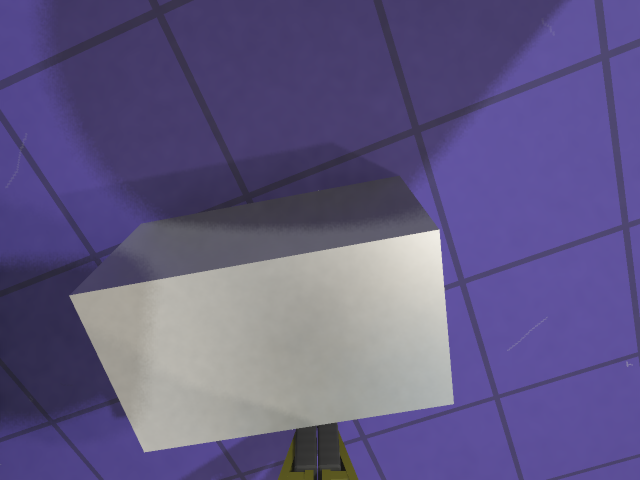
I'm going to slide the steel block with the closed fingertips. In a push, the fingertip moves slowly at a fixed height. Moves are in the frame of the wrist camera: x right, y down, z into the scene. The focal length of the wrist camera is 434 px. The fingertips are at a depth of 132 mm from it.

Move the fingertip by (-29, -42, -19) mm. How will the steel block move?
It slides, and turns clockwise by about 35° (seen from above).

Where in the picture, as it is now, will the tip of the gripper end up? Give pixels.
(206, 290)
